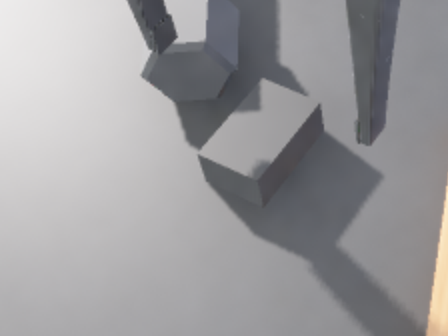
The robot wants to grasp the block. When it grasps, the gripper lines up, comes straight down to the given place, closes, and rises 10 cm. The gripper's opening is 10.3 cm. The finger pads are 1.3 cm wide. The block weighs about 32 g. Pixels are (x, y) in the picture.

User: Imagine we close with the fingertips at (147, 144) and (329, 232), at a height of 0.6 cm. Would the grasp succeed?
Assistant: Yes.
